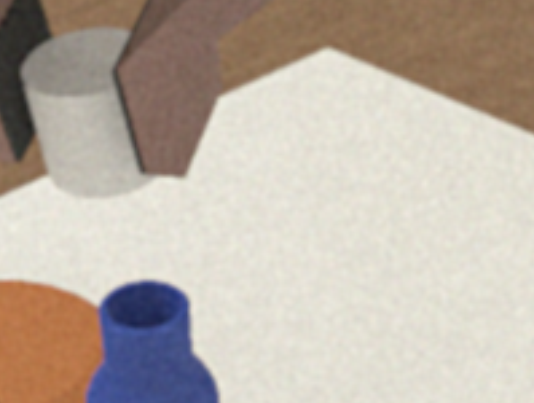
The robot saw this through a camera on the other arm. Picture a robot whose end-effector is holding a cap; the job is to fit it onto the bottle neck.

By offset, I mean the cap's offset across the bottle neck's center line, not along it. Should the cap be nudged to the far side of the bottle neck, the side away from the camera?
No
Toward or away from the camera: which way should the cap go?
Toward the camera
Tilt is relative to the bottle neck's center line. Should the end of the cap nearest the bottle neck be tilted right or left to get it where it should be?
left
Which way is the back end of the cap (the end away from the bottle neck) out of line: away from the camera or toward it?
Toward it
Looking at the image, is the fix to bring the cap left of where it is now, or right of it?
The fix is to bring it right.
